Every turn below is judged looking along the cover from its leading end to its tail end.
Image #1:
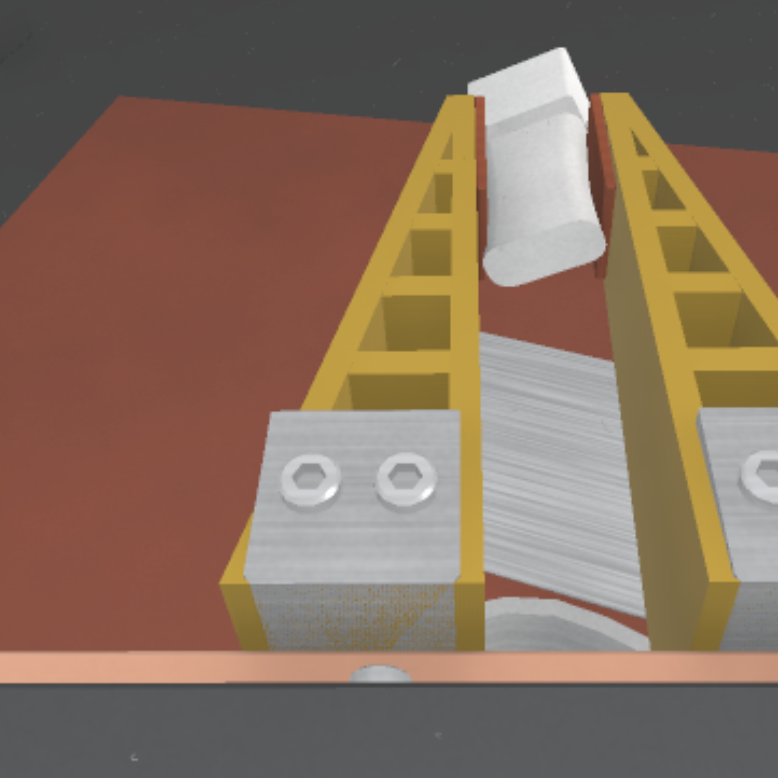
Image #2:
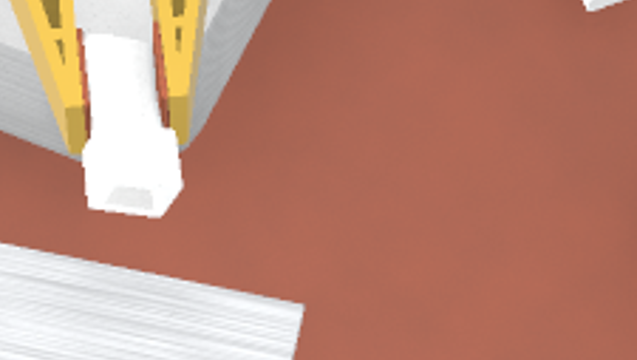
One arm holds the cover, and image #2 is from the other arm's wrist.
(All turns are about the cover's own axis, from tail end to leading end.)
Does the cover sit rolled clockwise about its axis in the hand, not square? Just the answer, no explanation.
yes
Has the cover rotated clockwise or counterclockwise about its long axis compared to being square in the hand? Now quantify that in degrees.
24° clockwise
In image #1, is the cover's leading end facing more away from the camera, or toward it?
away
